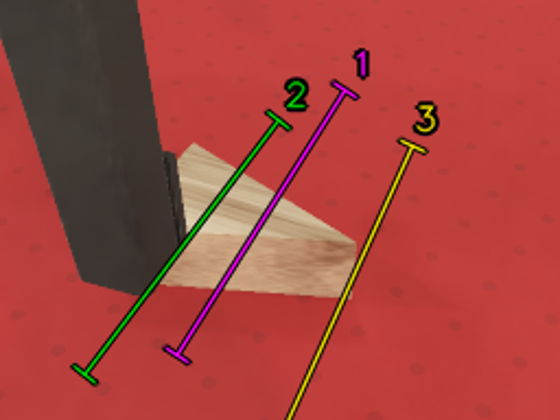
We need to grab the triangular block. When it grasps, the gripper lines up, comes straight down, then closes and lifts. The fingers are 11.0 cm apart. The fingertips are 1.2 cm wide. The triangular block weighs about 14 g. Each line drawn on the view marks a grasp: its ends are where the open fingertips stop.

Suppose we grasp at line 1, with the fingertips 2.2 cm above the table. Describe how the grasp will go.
A finger catches its edge, and pushes it aside.
